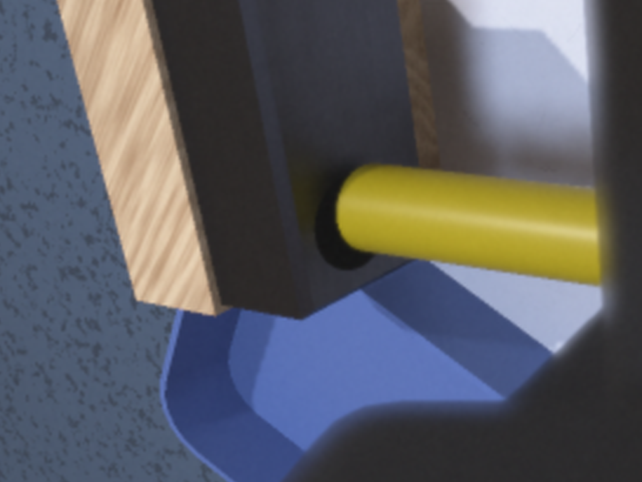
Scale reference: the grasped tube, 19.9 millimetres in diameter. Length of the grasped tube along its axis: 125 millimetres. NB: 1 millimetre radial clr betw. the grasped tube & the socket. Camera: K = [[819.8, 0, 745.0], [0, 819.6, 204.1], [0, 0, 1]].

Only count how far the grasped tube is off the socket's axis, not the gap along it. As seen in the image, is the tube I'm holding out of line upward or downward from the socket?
upward
